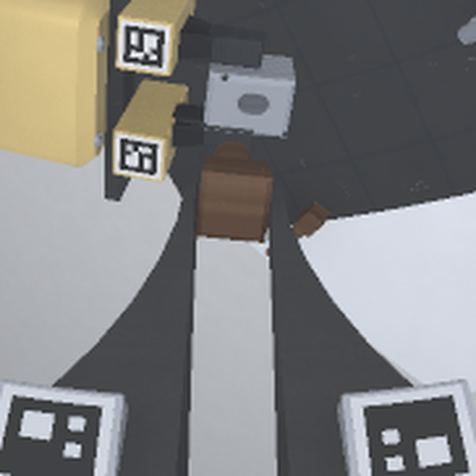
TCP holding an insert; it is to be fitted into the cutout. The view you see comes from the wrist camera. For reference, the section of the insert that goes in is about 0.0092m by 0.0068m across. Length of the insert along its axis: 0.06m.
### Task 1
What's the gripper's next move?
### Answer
Tilt the insert's tail end 22° away from the camera, pivoting on its tip. Shift the insert 6.0 mm right. Then guide it straight in.

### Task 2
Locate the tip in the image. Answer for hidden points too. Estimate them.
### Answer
(233, 154)

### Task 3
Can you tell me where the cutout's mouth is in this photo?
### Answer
(253, 105)

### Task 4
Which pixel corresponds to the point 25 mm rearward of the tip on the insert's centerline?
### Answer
(233, 172)

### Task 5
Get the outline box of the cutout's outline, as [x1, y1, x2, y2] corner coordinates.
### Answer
[237, 94, 269, 115]

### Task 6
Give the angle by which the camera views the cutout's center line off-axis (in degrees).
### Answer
28

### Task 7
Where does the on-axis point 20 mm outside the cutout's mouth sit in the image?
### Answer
(254, 137)

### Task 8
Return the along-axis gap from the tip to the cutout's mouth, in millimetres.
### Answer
28.9
